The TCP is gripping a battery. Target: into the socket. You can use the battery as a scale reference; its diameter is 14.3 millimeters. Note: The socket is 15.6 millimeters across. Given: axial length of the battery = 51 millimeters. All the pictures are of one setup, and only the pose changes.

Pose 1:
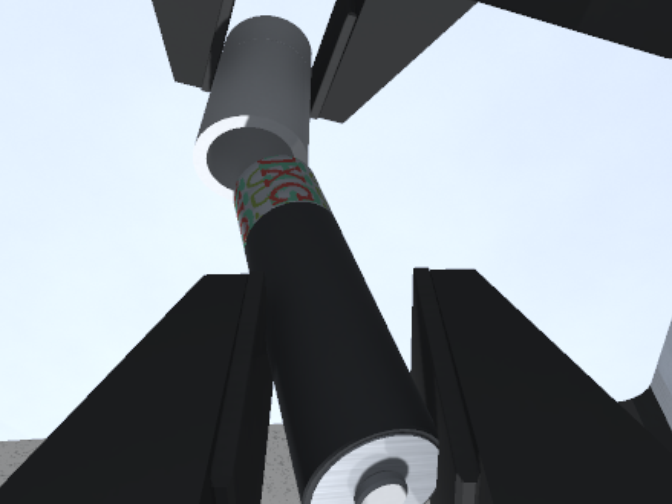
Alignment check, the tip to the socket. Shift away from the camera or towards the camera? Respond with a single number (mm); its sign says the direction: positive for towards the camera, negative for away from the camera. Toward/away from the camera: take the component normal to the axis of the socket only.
0.4

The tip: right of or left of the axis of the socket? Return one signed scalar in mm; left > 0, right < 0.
-4.9

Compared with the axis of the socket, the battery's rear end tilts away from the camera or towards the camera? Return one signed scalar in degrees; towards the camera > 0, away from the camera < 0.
13
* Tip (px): (275, 191)
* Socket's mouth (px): (250, 162)

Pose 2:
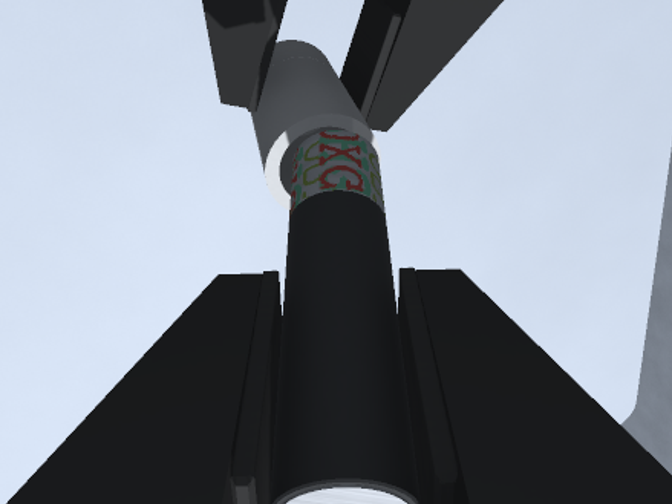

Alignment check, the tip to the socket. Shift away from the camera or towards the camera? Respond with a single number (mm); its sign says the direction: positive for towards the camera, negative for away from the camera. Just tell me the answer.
-1.9

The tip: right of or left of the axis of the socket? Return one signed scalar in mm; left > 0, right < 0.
-2.1

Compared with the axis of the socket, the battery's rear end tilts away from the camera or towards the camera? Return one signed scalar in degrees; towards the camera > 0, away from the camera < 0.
-5
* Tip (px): (335, 162)
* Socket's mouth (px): (324, 167)

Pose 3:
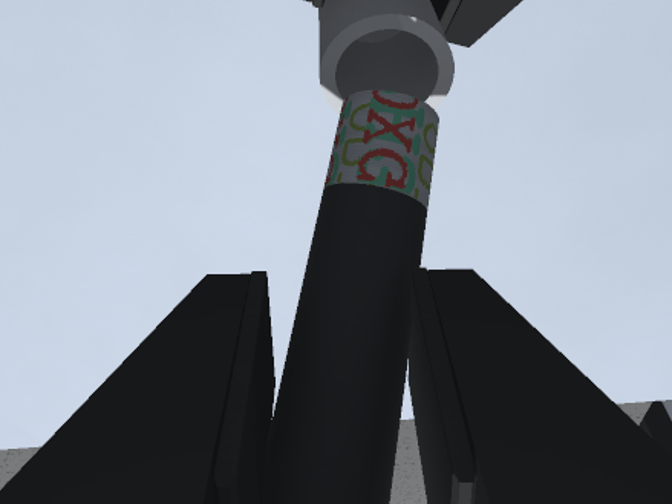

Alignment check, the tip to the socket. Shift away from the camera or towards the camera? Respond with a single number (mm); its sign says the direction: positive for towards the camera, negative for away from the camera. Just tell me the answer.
3.3

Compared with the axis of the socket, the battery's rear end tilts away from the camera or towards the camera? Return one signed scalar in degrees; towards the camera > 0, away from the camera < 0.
-27
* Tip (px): (390, 111)
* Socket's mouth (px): (386, 75)

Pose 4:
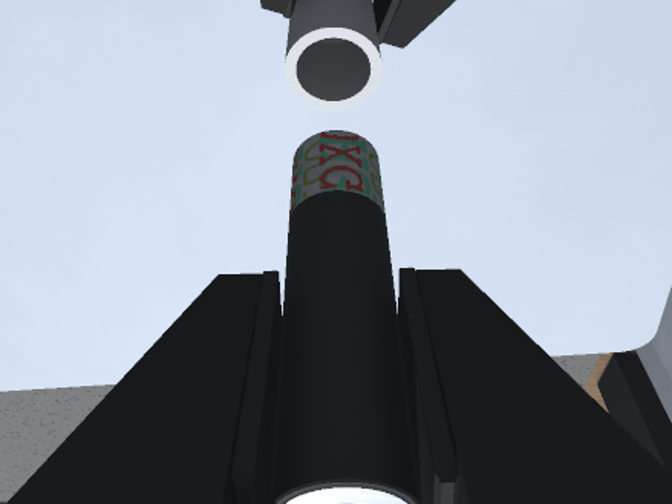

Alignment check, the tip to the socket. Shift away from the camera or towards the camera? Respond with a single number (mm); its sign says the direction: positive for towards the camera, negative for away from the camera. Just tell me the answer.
0.0

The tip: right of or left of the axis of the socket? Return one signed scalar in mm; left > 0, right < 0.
0.0

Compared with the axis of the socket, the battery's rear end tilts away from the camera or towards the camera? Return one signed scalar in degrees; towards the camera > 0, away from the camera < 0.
0
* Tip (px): (335, 162)
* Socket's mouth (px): (333, 70)

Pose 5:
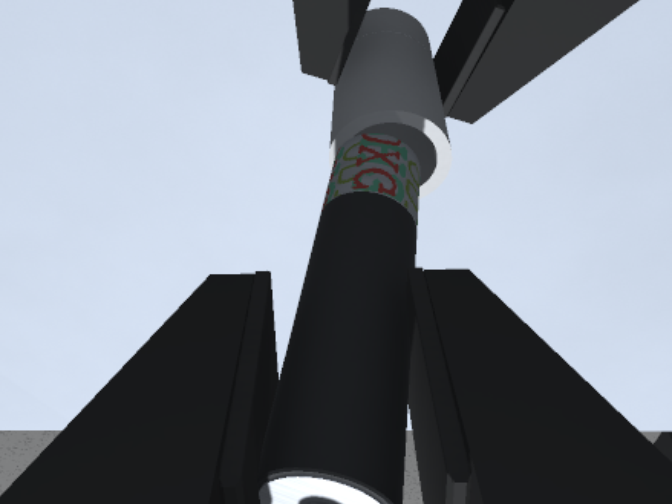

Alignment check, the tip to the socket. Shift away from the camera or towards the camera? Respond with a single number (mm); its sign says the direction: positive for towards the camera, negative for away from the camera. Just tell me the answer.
0.5

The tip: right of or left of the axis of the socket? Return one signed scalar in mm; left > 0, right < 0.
2.2

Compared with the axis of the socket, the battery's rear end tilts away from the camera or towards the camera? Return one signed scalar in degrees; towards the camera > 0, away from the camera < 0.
1
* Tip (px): (376, 166)
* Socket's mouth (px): (390, 160)

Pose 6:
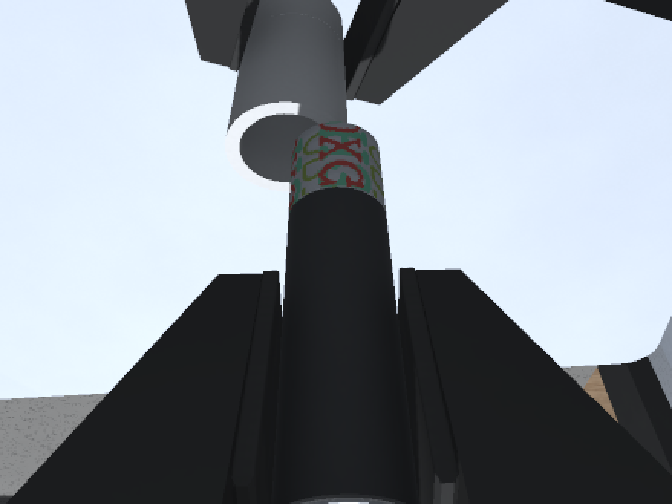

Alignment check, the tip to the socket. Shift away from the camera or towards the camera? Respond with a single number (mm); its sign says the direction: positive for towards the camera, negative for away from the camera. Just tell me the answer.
0.1

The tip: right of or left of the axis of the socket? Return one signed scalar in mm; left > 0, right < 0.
-8.0

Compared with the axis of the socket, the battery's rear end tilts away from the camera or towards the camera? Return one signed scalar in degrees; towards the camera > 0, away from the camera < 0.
0
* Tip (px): (335, 152)
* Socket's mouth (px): (287, 149)
